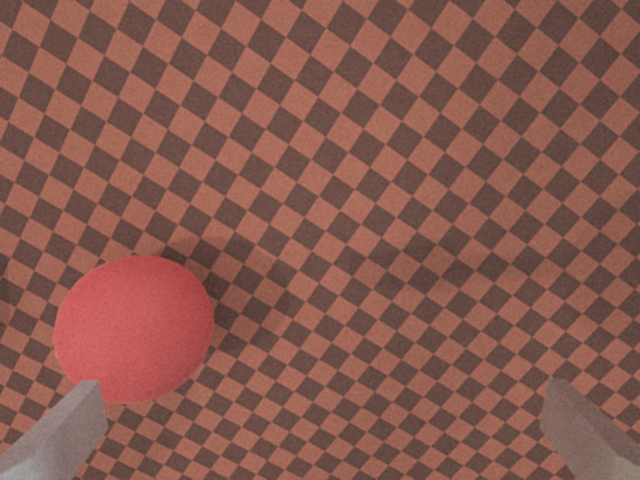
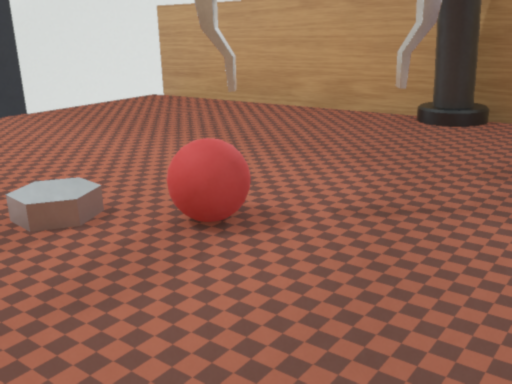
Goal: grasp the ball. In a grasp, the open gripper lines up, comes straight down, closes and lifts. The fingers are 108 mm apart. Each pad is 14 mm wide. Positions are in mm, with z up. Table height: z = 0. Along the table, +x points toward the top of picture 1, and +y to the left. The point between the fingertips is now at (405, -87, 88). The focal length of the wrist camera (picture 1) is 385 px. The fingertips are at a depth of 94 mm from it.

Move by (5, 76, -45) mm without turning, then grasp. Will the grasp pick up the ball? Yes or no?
No
